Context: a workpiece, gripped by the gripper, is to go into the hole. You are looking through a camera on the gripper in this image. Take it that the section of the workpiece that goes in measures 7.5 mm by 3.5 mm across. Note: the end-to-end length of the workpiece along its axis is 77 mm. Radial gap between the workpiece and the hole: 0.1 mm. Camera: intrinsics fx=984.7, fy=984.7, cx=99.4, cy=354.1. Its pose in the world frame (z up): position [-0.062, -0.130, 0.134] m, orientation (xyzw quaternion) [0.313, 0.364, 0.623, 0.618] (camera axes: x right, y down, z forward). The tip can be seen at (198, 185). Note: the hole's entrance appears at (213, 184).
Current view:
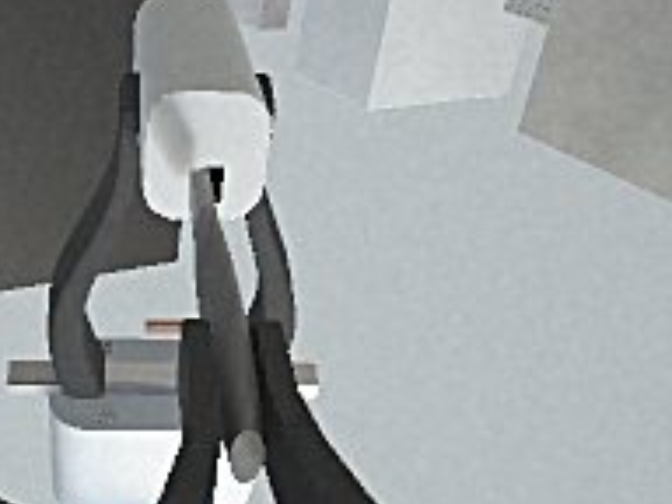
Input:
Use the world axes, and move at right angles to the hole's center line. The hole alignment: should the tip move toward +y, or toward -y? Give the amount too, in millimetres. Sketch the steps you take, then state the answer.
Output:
Move to the right ≈ 2.9 mm, along [-0.05, 0.96, -0.29]
Move further from the camera ≈ 2.2 mm, along [0.05, 0.29, 0.95]
y: 2.9 × 0.96 + 2.2 × 0.29 = 3.4 mm
So: +y, 3.4 mm

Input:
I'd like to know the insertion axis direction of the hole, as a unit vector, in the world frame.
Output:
[1.00, 0.04, -0.07]

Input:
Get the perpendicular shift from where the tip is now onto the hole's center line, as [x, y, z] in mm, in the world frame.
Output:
[0.0, 3.4, 1.3]

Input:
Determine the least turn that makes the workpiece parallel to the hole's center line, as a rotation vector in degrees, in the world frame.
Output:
[0, 0, 0]

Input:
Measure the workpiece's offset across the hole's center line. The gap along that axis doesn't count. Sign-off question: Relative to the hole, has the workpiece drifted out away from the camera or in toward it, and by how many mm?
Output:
In toward the camera, 2.2 mm

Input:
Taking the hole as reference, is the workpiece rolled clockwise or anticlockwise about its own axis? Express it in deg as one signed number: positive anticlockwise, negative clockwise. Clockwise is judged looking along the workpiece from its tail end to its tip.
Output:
+2

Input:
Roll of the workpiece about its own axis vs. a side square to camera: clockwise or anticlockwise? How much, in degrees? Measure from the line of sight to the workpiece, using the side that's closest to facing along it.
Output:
clockwise, 11°

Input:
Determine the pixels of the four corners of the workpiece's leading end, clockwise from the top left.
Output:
(189, 168), (208, 167), (206, 203), (188, 203)

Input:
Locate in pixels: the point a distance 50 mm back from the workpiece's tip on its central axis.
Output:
(225, 335)

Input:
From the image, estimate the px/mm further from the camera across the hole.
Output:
4.6

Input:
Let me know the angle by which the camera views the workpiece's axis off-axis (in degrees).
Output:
27°

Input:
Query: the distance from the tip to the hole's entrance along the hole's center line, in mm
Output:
3.5 mm

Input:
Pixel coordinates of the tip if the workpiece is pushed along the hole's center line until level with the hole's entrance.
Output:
(196, 177)

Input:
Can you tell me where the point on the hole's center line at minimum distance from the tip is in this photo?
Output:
(214, 192)
